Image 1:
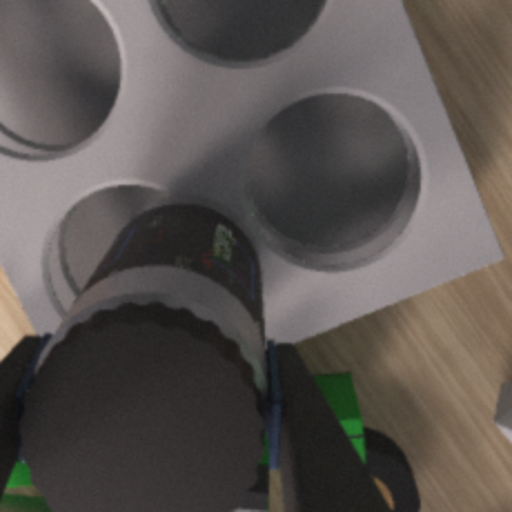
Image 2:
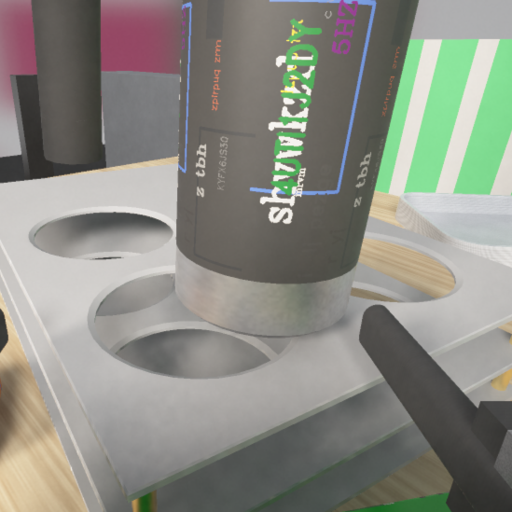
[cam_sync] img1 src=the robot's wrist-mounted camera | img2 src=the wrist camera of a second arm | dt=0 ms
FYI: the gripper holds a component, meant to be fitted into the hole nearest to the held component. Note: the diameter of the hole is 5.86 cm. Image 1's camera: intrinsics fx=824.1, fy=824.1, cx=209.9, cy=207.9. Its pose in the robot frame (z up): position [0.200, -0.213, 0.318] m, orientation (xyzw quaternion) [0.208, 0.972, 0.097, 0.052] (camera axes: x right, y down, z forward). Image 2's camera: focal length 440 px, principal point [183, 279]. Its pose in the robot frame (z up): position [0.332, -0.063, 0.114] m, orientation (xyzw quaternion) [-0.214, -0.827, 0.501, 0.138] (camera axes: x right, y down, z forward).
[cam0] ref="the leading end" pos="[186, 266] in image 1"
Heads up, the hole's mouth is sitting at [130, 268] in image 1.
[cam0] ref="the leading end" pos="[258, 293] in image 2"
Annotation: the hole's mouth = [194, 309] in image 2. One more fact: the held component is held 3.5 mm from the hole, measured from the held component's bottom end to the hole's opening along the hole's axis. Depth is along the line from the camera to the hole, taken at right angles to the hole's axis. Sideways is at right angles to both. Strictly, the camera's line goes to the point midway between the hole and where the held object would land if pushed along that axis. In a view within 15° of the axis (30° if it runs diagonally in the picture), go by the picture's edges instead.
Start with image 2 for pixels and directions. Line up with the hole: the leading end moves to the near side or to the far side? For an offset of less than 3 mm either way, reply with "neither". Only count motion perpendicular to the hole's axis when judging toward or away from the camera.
near side

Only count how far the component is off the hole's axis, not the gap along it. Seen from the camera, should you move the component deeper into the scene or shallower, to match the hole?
Shallower

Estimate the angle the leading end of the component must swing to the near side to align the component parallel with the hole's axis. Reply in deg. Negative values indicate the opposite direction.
-1

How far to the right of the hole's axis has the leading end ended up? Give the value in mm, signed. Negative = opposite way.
18.6

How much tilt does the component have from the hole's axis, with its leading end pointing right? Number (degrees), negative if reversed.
-1
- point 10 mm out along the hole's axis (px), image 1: [126, 276]
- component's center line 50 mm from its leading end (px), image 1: [173, 315]
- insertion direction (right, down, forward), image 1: [0.06, -0.21, 0.98]
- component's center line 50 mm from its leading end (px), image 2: [280, 118]
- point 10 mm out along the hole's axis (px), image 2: [195, 279]
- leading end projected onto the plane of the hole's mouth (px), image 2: [257, 303]
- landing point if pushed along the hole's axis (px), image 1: [187, 263]

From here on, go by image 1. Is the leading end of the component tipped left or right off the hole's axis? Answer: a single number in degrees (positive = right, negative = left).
-1
